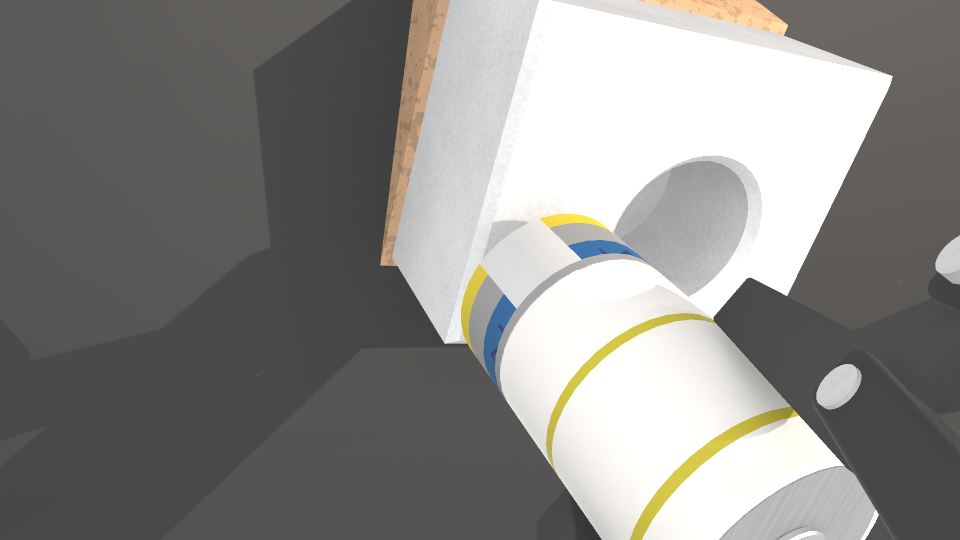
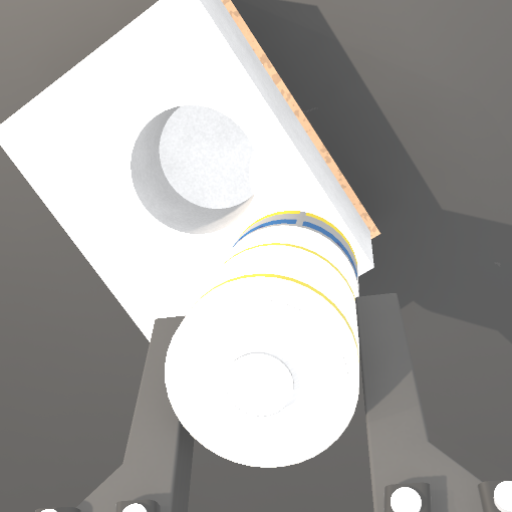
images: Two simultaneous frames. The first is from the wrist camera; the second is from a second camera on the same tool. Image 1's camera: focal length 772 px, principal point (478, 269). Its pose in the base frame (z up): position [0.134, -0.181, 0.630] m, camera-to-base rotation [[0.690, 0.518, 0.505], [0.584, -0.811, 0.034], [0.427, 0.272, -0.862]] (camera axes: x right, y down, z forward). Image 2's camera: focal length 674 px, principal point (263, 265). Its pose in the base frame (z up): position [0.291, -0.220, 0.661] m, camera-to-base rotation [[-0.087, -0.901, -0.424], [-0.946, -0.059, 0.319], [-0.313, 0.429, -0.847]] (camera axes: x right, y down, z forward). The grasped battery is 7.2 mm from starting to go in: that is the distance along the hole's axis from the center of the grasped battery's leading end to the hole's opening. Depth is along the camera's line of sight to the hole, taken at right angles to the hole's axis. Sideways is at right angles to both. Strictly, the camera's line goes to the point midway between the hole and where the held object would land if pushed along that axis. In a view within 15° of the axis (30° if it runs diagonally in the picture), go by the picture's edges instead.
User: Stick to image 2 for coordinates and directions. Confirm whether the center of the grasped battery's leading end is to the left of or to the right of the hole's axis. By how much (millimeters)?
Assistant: right, 35.0 mm

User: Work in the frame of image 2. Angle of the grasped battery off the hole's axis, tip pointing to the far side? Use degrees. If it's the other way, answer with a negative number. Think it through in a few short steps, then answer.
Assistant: If it were straight, the grasped battery would be seen about 20° from end-on
It's seen about 18° from end-on
Its rear end leans 20 - 18 = 2° to the near side, so its tip points to the far side
Answer: 2

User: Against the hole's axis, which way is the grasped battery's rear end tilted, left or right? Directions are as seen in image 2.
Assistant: left

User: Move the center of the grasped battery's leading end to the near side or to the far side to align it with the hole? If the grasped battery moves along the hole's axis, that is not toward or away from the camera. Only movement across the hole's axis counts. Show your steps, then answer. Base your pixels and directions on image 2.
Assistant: Image 2: tip at (292, 274), hole at (192, 173)
Image 1: tip at (543, 294), hole at (685, 241)
Let g be the gap along the axis, d the offset away from image 2's camera, and s the offset to the right in image 2
s ≈ 35.0 mm
In image 2 it looks -2.6 mm out along the axis: 0.29 g + 0.9 d - 0.33 s = -2.6
In image 1 it looks -13.2 mm out along the axis: 0.74 g - 0.53 d - 0.41 s = -13.2
Solving: g = 7.0 mm, d = 7.7 mm
Answer: near side

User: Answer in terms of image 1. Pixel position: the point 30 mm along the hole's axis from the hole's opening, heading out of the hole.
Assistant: (787, 322)

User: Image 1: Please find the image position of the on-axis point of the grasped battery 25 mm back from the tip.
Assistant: (619, 378)

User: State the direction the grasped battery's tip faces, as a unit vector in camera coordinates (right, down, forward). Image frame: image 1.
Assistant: [-0.41, -0.50, 0.76]

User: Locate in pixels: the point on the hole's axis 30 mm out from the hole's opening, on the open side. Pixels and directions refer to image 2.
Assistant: (161, 199)

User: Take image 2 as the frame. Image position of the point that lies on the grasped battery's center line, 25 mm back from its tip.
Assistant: (282, 308)

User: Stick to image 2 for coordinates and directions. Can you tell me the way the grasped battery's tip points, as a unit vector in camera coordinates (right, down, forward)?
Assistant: [0.13, -0.29, 0.95]

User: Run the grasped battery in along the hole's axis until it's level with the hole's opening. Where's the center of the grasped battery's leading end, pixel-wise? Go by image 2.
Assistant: (294, 264)

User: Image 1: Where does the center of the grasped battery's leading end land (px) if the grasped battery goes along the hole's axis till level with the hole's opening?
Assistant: (526, 274)

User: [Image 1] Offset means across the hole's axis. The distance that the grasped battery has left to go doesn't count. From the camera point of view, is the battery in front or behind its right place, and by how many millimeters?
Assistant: In front, 24.9 mm
